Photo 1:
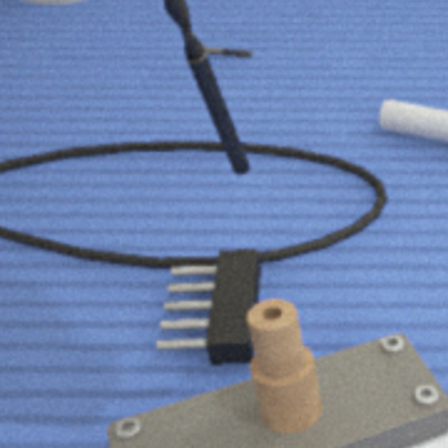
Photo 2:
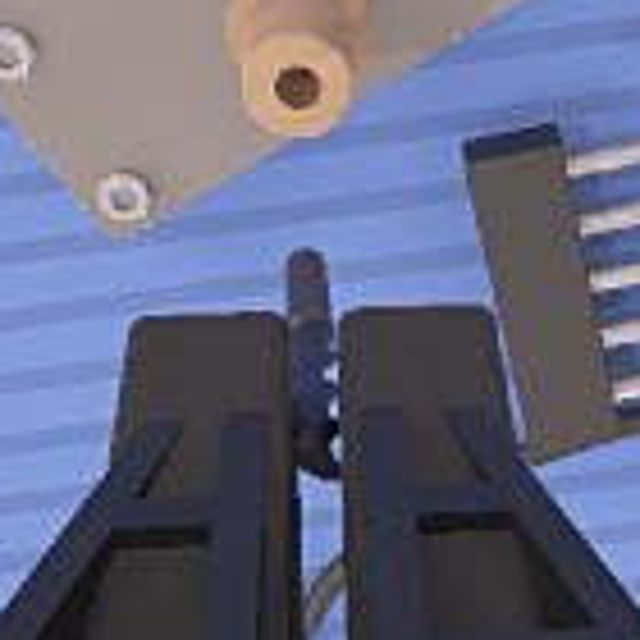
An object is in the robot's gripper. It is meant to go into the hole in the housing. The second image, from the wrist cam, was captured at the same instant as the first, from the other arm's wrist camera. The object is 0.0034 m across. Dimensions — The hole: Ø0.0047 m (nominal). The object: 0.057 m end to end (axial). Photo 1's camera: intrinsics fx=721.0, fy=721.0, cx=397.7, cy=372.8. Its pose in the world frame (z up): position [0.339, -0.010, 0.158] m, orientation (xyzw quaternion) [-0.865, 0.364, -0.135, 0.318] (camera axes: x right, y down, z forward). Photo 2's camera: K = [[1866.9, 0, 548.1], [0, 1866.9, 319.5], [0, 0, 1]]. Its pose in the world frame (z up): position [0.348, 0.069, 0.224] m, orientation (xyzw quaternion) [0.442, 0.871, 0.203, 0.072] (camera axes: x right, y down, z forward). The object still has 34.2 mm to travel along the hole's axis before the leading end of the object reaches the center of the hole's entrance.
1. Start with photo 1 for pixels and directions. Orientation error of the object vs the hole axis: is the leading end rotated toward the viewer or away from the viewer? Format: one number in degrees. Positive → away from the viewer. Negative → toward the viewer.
15.7
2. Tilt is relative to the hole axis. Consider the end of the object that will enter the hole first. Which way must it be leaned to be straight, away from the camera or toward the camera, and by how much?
Toward the camera, 15.7°
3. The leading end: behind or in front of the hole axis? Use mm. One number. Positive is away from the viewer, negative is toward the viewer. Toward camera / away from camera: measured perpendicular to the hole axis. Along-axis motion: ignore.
2
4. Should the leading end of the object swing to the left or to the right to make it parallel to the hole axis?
Left
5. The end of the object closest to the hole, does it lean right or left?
It leans right.
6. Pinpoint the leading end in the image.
(242, 169)
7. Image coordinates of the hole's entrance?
(271, 313)
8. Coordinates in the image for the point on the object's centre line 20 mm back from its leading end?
(207, 83)
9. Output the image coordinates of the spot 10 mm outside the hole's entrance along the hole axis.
(264, 276)
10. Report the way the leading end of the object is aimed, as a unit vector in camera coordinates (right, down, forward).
[0.11, 0.49, 0.87]
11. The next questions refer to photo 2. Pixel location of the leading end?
(305, 266)
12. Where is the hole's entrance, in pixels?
(298, 87)
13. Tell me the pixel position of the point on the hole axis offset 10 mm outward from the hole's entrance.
(298, 129)
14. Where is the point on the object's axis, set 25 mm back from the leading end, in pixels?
(310, 333)
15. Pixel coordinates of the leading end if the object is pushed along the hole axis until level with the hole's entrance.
(305, 104)
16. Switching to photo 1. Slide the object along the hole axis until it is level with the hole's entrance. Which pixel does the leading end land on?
(271, 308)
